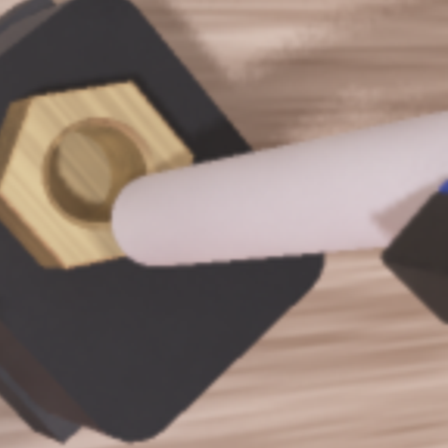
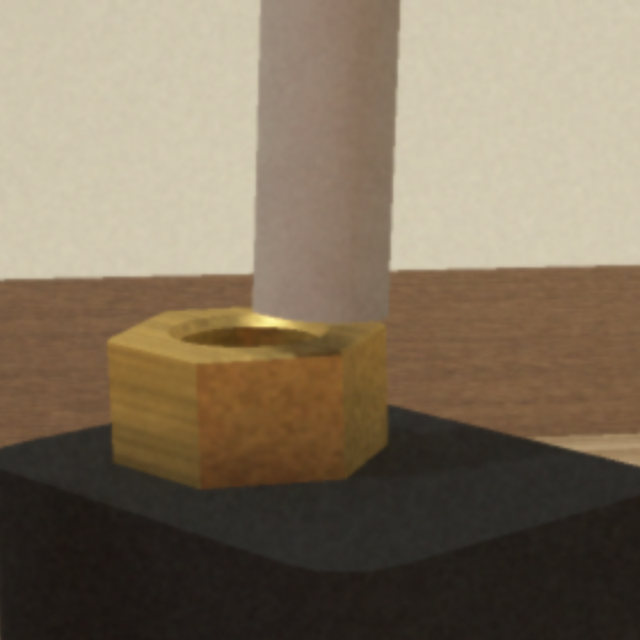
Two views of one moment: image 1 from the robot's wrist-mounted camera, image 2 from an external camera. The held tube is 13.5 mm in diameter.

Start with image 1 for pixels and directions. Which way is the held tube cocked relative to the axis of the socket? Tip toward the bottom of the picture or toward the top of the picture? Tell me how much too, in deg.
down, 3 degrees

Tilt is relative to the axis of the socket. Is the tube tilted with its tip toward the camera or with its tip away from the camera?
It's tilted 3° with its tip toward the camera.

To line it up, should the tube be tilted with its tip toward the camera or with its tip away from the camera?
Tilt it 3° with its tip away from the camera.

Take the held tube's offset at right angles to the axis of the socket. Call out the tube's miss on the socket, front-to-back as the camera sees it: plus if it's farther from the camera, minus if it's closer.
+7.1 mm

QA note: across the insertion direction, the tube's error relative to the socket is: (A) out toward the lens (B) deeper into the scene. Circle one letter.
B

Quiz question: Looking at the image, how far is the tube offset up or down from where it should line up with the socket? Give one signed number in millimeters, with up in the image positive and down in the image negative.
-7.1 mm

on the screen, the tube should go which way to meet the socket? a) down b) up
b
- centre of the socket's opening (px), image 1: (100, 173)
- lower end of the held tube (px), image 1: (156, 220)
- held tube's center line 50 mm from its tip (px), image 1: (315, 196)
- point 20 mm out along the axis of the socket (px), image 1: (144, 170)
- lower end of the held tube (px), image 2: (320, 312)
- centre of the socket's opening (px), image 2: (248, 330)
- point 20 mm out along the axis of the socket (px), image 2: (242, 133)
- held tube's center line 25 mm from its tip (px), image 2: (328, 56)
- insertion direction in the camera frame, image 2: [0.00, 0.95, 0.30]
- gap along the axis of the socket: 3.1 mm
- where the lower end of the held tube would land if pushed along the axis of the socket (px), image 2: (321, 343)
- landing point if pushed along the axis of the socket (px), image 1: (150, 220)

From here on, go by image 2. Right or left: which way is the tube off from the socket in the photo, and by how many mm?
Right, 7.3 mm

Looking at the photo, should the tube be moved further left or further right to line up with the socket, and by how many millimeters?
Further left, 7.3 mm

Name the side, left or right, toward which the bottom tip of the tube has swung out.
left

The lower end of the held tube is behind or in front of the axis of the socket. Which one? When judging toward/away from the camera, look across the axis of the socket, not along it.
in front

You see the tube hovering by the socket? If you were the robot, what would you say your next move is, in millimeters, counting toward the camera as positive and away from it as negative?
-7.0 mm
